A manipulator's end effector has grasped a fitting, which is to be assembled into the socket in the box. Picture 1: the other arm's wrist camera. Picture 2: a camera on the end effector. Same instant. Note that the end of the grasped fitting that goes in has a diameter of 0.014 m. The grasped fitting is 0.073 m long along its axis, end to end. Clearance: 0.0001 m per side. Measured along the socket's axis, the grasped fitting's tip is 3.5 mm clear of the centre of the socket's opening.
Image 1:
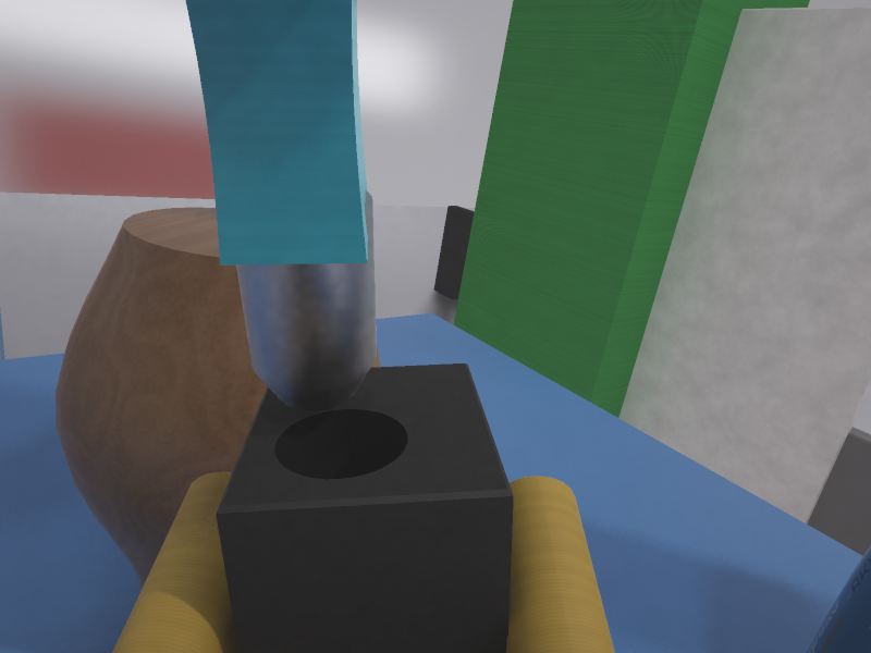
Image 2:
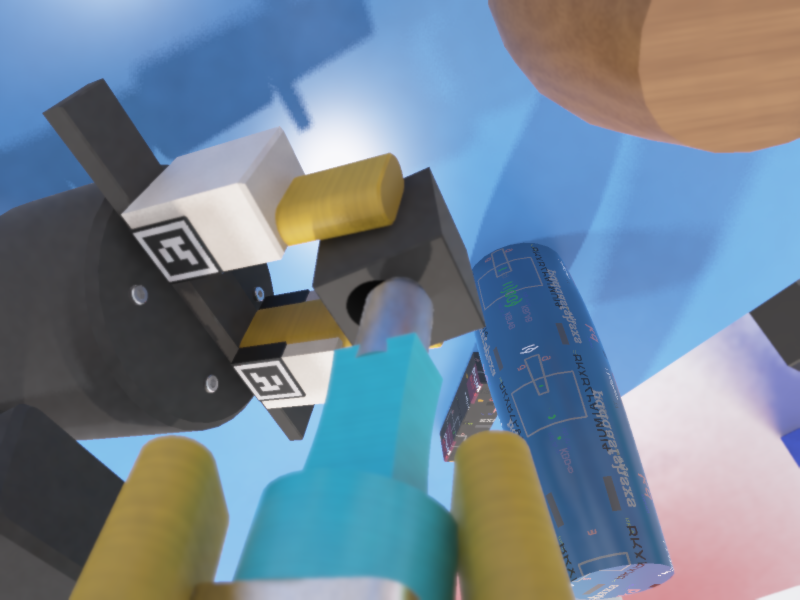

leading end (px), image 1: (317, 384)
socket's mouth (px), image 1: (342, 440)
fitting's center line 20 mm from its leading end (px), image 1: (303, 224)
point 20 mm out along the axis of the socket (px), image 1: (328, 261)
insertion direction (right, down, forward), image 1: [0.02, 0.94, 0.34]
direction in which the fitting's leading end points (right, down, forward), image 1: [-0.02, 0.86, 0.51]
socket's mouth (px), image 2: (378, 306)
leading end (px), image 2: (402, 294)
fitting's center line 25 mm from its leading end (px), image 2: (384, 388)
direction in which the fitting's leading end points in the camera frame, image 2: [0.15, -0.67, 0.73]
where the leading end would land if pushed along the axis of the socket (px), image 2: (401, 284)
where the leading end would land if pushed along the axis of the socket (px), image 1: (319, 410)

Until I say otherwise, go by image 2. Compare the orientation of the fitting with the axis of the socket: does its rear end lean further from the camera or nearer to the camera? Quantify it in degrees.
6 deg further

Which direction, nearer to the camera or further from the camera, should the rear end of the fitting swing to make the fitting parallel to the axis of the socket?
nearer

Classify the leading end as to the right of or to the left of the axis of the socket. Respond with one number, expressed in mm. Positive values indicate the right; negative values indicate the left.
+5

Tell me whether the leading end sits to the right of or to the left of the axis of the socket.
right

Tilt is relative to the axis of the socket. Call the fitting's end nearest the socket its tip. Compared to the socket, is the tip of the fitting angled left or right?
Right.

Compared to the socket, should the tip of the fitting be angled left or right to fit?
Left.

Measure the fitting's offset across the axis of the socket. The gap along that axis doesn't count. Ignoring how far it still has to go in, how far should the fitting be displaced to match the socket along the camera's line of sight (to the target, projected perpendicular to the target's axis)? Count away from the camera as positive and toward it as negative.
+6 mm
